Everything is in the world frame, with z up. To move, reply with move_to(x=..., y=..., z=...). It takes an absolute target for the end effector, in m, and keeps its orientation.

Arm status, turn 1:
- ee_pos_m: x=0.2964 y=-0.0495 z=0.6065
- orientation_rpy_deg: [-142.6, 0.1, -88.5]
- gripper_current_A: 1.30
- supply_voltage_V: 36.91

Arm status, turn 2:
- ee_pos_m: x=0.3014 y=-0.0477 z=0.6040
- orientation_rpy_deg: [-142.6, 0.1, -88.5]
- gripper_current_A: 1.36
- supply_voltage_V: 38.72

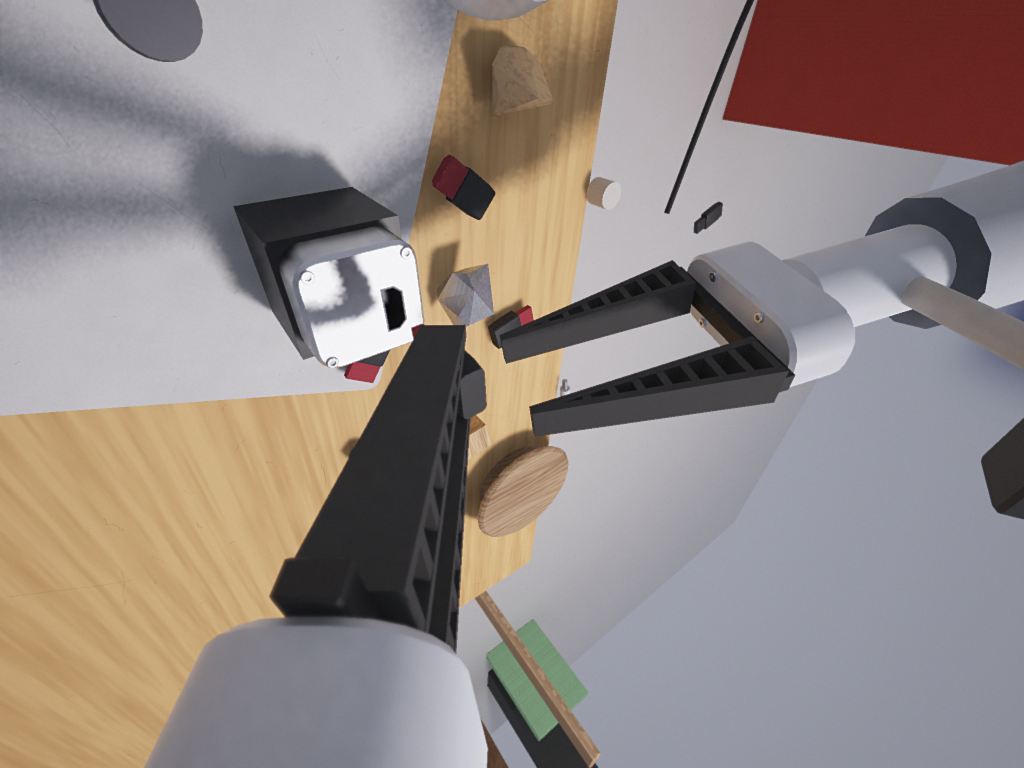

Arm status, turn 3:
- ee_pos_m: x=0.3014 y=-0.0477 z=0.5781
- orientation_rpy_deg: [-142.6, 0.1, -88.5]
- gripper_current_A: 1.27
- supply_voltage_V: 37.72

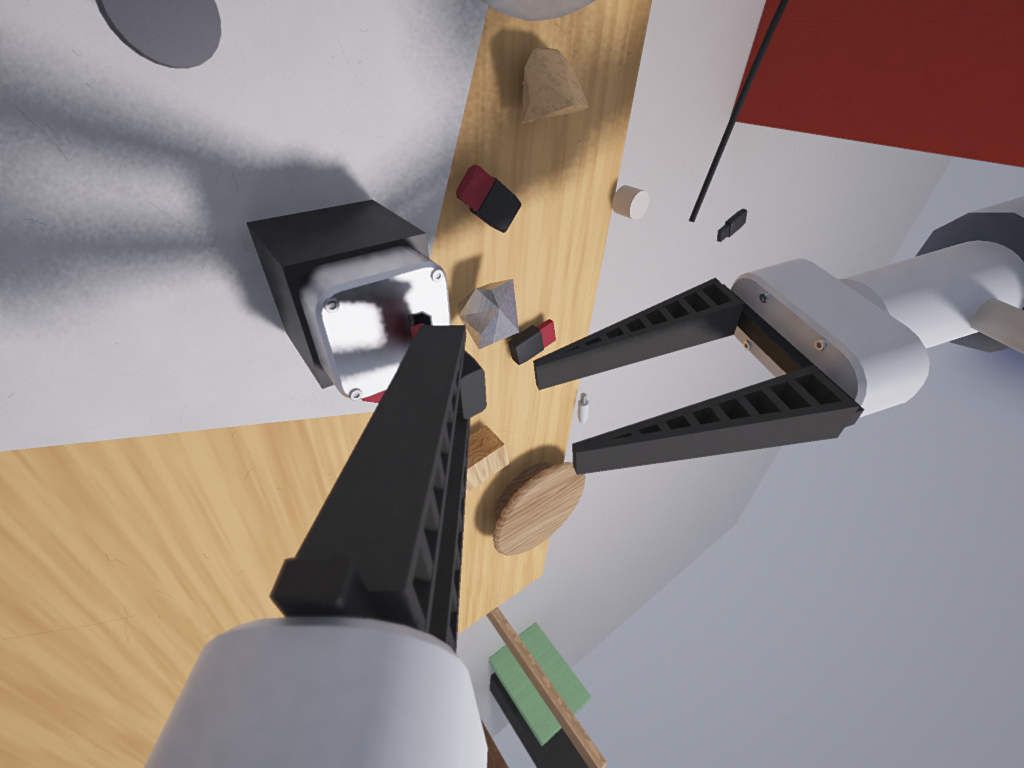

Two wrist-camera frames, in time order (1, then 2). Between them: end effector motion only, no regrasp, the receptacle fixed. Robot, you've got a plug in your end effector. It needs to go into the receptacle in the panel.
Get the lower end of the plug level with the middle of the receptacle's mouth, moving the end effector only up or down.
move_to(x=0.3014, y=-0.0477, z=0.5719)
